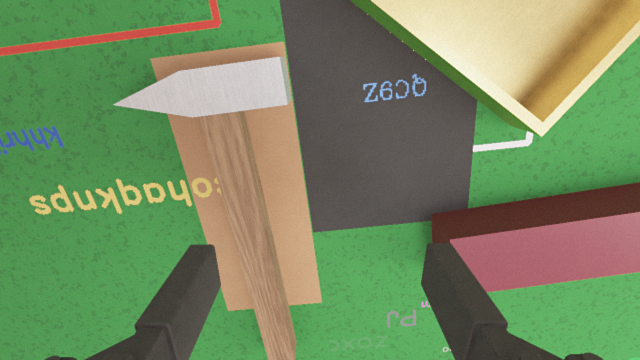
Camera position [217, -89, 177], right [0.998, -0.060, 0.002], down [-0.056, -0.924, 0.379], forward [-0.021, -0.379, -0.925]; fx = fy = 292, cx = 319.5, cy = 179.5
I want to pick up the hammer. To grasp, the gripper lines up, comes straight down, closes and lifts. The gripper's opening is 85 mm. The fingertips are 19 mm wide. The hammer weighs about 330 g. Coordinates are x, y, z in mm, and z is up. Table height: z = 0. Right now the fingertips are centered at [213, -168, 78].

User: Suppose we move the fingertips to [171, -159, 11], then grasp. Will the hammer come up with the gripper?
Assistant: Yes

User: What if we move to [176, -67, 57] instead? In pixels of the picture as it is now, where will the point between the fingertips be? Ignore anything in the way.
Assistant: [199, 0]

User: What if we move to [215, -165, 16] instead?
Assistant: [323, 194]

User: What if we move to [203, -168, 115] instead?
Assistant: [286, 346]

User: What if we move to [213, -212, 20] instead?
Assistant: [324, 262]

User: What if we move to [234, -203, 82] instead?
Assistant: [372, 333]

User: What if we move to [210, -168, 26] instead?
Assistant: [315, 207]

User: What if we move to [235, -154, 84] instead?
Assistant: [376, 244]
